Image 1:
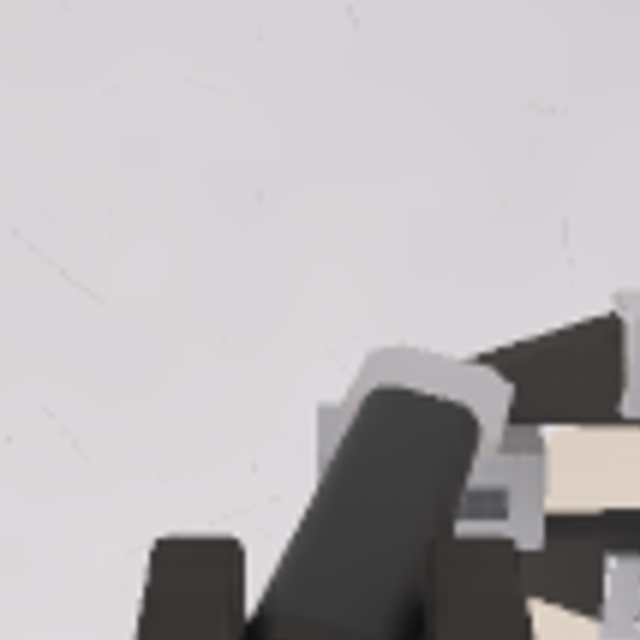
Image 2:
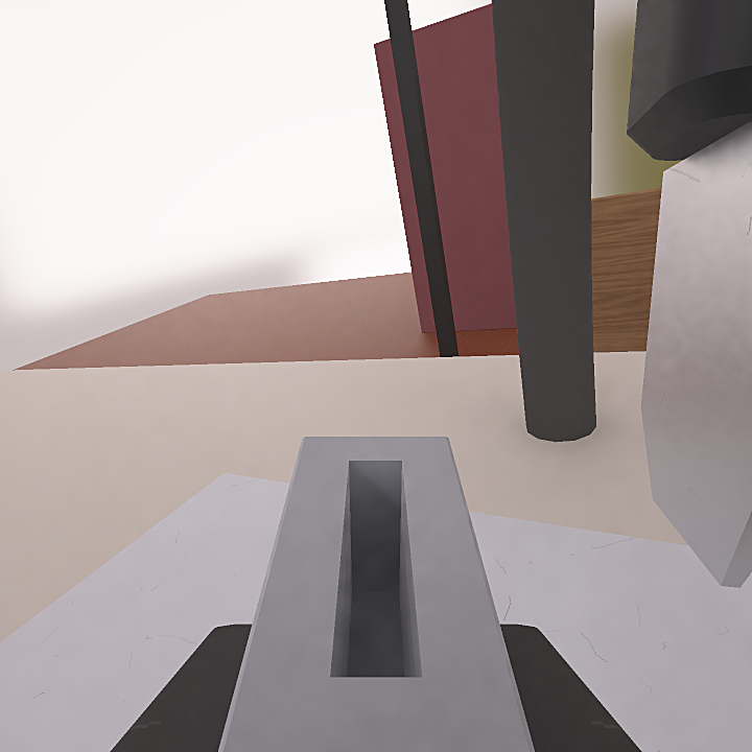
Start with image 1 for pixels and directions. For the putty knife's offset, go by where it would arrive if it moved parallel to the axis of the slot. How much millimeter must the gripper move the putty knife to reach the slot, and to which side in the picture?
6.2 mm to the left
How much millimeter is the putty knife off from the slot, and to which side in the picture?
6.2 mm to the right
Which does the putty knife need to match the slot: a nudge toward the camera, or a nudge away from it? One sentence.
It needs a nudge away from the camera.
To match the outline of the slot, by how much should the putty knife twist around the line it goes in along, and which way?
Anticlockwise, 11°.
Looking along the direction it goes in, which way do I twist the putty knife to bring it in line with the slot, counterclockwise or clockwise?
Twist it 11° counterclockwise.
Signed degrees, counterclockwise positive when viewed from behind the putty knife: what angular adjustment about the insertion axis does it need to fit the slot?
+11
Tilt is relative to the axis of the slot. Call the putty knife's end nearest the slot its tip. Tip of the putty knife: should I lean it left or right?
Left.
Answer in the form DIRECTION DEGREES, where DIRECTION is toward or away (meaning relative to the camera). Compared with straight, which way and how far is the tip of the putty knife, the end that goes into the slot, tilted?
away 2
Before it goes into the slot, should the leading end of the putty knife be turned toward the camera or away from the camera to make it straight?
toward
